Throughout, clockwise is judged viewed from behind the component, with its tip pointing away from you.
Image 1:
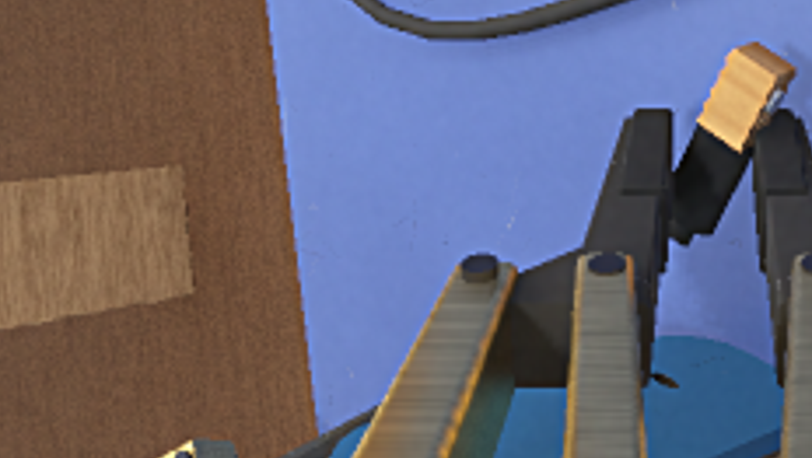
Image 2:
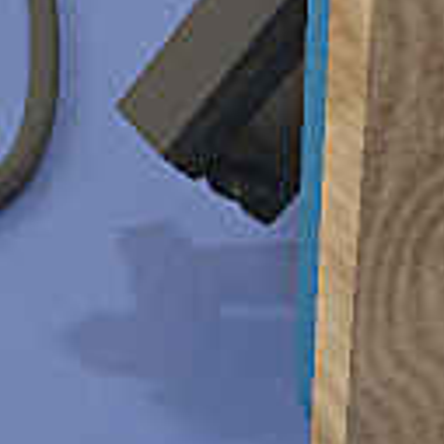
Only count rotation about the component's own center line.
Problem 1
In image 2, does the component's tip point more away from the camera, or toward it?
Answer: Toward
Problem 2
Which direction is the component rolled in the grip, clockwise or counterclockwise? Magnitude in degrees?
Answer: 32° clockwise
